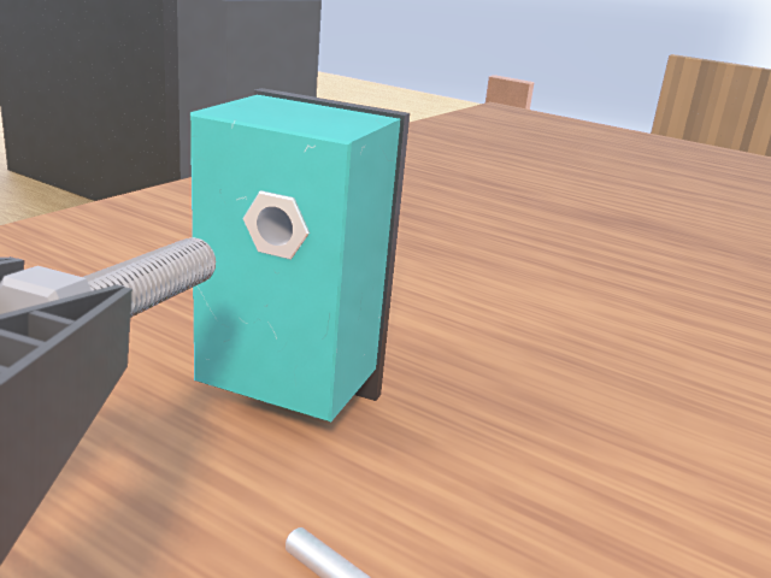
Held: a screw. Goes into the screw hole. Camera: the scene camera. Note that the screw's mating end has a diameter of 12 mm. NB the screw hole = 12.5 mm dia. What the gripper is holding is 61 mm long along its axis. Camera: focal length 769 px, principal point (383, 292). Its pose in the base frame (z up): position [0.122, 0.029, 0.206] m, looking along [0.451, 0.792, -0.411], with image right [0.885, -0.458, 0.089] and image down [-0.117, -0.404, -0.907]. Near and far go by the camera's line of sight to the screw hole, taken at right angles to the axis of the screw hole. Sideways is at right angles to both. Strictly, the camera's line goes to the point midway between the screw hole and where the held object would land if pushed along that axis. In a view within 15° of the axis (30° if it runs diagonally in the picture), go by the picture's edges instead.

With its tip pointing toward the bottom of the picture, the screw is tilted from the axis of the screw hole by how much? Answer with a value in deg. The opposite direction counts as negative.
3

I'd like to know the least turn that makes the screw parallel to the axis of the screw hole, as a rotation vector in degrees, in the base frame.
[5, -5, -4]

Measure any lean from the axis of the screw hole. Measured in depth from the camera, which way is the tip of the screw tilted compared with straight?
Away from the camera

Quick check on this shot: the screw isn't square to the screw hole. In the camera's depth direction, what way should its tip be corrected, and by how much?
Toward the camera, 7°

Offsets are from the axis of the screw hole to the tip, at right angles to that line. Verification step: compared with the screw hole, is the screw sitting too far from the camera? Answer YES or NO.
NO

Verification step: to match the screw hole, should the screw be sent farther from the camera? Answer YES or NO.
YES

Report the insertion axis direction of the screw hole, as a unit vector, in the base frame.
[0.75, 0.66, 0.00]

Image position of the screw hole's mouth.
(274, 226)

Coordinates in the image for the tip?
(196, 259)

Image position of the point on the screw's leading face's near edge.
(213, 250)

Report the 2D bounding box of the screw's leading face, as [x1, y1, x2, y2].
[176, 237, 216, 281]

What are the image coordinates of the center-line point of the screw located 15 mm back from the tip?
(164, 273)

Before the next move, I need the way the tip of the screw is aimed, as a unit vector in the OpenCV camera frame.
[0.28, -0.26, 0.92]

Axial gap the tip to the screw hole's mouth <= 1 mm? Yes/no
No

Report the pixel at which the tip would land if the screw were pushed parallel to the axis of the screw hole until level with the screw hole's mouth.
(275, 215)
